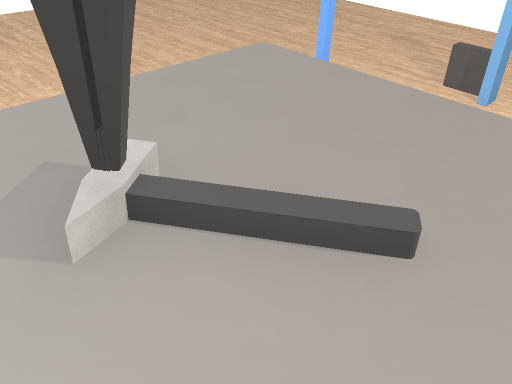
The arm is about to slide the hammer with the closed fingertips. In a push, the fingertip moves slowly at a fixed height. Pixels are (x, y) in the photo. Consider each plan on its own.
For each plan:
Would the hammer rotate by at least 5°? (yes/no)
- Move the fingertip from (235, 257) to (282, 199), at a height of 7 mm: yes
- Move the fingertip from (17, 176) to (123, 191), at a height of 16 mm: yes
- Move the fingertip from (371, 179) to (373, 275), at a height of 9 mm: yes
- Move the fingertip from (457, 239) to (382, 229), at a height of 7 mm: no
